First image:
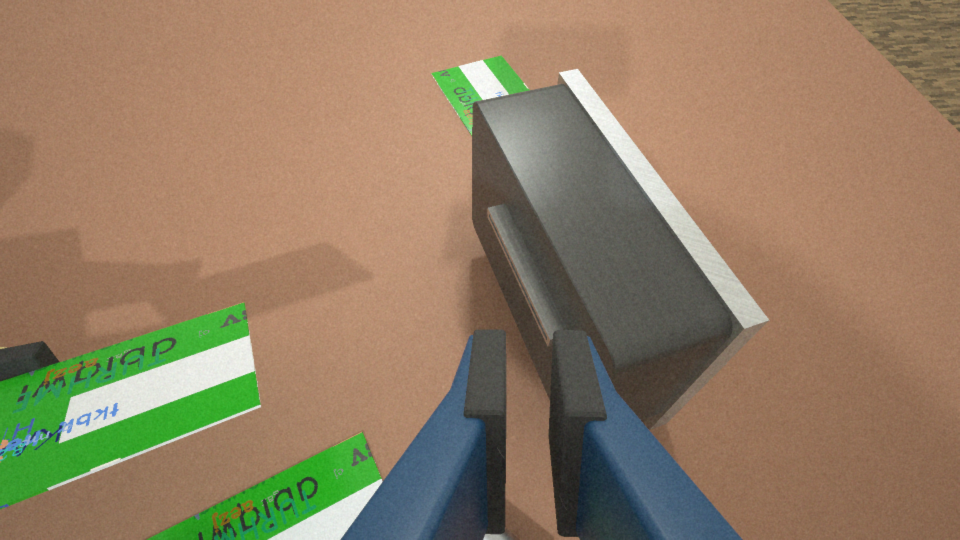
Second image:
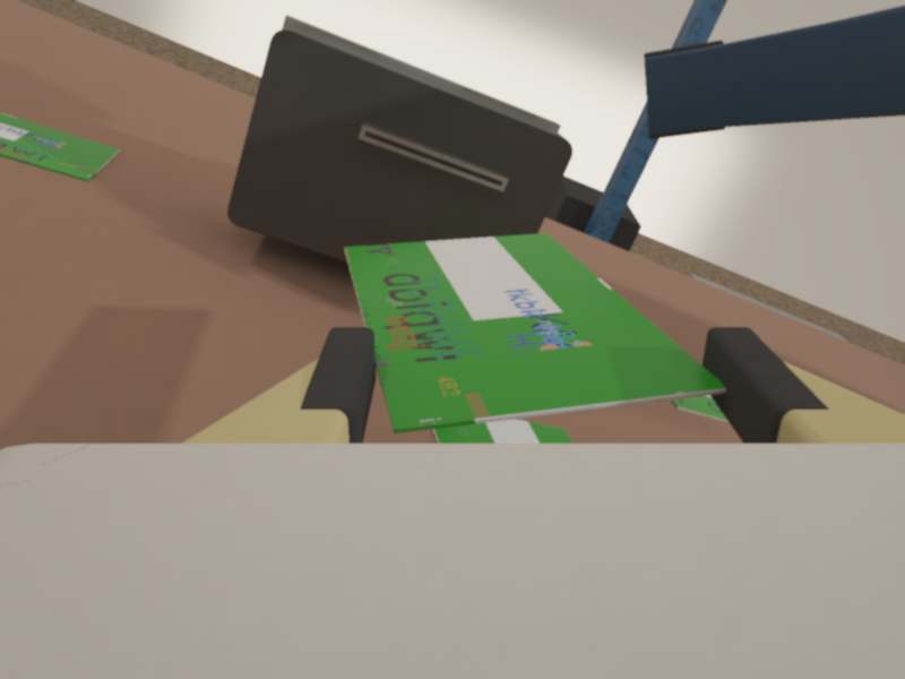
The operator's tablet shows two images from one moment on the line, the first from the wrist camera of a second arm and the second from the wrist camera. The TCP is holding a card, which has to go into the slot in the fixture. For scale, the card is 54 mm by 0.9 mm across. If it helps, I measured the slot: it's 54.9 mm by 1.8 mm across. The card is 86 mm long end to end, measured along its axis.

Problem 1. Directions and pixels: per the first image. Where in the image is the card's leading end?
(251, 347)

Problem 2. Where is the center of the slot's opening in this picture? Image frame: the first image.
(515, 272)

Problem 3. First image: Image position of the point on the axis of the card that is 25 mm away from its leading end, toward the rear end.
(166, 378)

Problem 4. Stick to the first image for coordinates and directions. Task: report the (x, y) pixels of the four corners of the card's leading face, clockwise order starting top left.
(244, 303), (245, 305), (260, 403), (259, 401)

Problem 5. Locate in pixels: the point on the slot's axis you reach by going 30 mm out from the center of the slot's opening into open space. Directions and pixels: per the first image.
(432, 295)

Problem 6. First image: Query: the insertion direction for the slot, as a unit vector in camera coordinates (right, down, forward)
[0.94, -0.26, 0.20]

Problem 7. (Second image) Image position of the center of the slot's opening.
(435, 159)

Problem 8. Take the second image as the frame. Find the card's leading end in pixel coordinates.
(448, 241)

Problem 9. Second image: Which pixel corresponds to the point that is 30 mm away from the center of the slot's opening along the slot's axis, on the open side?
(440, 178)

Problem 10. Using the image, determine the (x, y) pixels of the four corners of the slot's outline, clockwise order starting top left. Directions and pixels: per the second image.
(367, 131), (501, 181), (499, 185), (365, 136)

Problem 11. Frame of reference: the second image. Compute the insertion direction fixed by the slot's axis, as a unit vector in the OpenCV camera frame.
[-0.08, -0.44, 0.90]

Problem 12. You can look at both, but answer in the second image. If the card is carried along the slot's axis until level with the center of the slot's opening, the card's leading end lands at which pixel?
(429, 165)

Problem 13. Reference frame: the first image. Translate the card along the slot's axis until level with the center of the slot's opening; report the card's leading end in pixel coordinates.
(513, 274)

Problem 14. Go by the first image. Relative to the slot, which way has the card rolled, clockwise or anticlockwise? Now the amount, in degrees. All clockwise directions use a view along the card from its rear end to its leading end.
21 degrees anticlockwise

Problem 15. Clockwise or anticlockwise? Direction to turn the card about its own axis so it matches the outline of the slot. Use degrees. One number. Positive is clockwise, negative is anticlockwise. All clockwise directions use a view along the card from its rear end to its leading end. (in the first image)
+21

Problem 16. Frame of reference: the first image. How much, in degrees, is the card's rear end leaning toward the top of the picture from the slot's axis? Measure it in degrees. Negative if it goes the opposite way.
-4

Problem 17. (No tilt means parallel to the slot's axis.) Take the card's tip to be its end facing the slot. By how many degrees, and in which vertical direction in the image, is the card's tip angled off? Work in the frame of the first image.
4° up

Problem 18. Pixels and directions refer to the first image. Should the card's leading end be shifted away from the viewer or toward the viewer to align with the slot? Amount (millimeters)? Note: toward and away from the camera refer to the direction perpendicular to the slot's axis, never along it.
3.2 mm toward

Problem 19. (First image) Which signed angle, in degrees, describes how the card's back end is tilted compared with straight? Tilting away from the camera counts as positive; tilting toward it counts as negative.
-7°

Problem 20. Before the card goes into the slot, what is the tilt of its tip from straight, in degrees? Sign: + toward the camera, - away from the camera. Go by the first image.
-7°

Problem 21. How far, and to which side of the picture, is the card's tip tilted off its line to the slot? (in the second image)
8° to the left

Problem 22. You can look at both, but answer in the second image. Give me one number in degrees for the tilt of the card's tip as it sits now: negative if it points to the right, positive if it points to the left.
+8°
